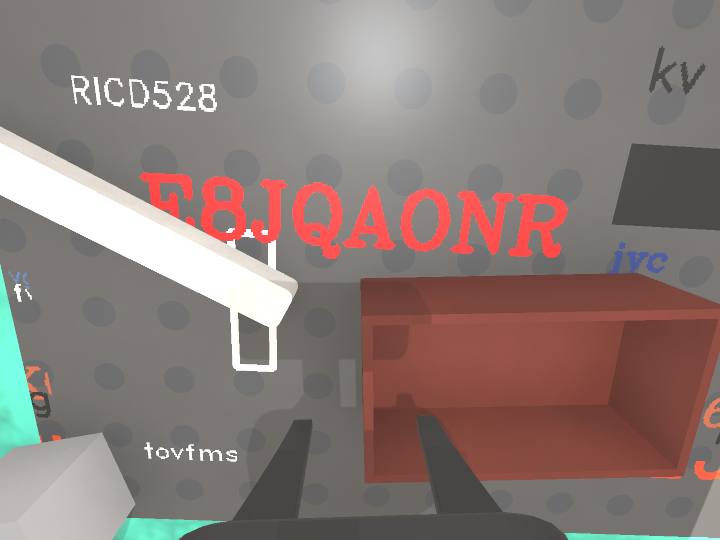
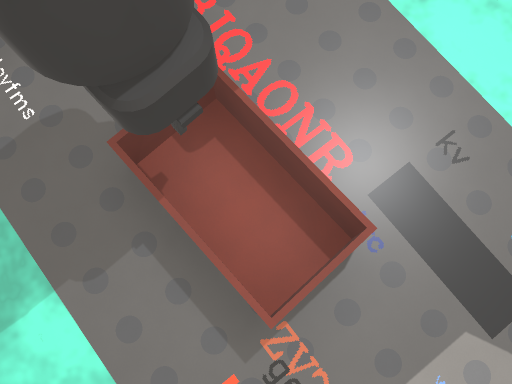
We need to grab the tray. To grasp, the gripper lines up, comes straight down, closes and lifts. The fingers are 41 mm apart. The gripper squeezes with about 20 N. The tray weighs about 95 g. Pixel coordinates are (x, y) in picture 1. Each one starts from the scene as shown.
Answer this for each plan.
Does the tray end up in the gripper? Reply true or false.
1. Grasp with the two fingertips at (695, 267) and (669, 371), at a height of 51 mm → false
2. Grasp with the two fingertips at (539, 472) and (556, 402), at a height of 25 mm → true
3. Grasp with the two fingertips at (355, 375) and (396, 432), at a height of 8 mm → false
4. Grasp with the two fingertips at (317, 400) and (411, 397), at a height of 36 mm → true
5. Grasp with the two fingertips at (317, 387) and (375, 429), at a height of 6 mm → false
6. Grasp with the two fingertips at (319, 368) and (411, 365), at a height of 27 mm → true
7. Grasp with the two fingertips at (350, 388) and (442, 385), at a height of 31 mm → true
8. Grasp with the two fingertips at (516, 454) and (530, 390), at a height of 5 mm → true
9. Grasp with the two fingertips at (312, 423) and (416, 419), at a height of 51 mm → false
